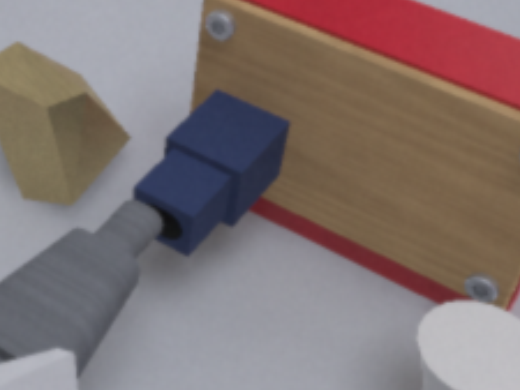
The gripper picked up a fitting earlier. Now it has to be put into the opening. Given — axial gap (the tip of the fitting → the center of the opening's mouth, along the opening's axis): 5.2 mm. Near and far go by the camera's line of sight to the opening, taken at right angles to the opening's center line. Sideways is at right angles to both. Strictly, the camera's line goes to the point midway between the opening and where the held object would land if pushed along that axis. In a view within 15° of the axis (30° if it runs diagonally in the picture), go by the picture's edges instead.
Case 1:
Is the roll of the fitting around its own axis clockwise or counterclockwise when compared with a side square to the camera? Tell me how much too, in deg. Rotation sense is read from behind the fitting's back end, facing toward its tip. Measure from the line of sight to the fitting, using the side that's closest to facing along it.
25.0° counterclockwise
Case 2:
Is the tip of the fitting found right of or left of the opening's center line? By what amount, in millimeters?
3.3 mm left
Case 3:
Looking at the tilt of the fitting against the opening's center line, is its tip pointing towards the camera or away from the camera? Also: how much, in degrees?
1.0° away
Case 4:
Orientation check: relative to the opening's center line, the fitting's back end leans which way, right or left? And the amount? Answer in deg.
1.3° right
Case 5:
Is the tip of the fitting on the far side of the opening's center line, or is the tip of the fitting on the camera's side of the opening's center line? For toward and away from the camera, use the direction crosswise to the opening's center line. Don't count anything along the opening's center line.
camera's side
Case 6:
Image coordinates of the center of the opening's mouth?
[161, 222]
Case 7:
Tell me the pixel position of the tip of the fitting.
[143, 216]
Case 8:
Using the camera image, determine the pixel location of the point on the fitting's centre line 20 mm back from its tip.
[82, 280]
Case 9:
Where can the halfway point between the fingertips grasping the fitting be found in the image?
[13, 362]
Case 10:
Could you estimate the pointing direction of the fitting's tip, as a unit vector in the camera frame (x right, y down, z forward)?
[0.57, -0.55, 0.61]
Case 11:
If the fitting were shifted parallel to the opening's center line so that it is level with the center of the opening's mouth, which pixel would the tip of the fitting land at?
[158, 201]
